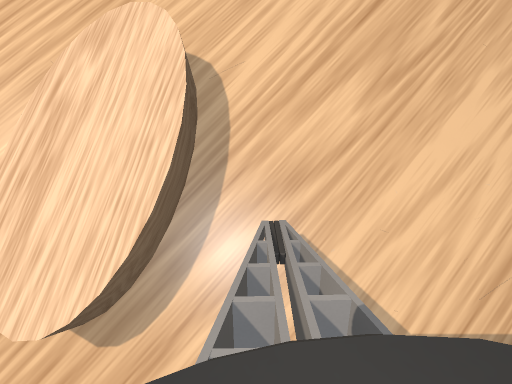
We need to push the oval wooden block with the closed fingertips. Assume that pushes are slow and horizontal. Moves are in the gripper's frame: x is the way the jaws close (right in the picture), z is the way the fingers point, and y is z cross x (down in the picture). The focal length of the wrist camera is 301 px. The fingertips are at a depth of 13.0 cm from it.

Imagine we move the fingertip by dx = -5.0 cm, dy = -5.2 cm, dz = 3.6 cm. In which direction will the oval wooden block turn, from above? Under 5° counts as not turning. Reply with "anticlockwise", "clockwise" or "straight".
anticlockwise

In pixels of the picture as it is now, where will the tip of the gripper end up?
[165, 94]

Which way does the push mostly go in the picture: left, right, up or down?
up

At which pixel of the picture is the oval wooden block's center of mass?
[107, 159]

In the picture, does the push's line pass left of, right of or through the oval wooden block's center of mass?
Right of it

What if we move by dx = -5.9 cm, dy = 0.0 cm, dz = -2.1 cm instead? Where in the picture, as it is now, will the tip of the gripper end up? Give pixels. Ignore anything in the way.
[115, 253]

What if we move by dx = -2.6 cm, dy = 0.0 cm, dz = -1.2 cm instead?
[208, 239]

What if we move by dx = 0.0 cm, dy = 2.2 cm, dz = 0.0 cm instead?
[272, 267]

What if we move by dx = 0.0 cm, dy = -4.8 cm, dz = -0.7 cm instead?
[277, 112]
